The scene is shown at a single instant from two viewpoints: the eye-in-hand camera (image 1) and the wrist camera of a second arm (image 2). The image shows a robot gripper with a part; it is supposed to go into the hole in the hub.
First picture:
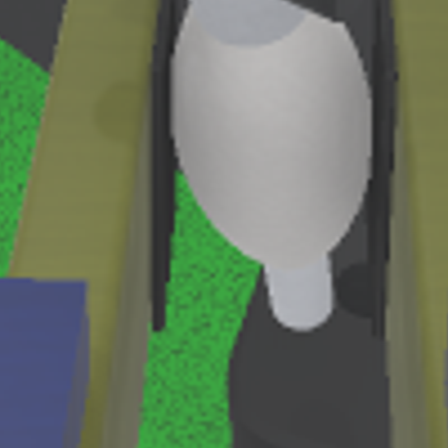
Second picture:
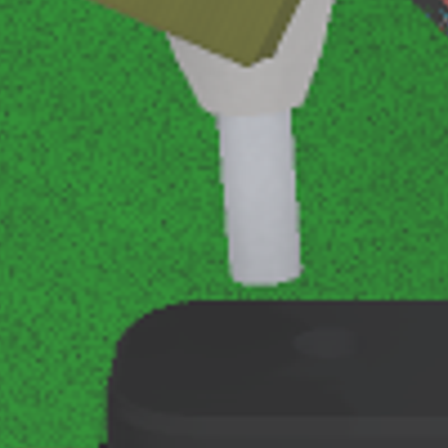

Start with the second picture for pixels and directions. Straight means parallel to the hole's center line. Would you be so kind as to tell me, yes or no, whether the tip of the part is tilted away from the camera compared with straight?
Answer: No
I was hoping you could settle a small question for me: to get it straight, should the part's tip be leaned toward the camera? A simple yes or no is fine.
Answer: No
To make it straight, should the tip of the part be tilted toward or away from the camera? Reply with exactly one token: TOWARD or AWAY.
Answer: AWAY
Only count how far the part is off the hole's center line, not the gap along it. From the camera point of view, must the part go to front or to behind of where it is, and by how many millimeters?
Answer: To front, 4.2 mm
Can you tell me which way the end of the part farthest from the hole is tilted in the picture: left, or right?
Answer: Left
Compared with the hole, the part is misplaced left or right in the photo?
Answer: Left
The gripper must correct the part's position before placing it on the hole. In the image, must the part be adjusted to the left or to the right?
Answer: To the right
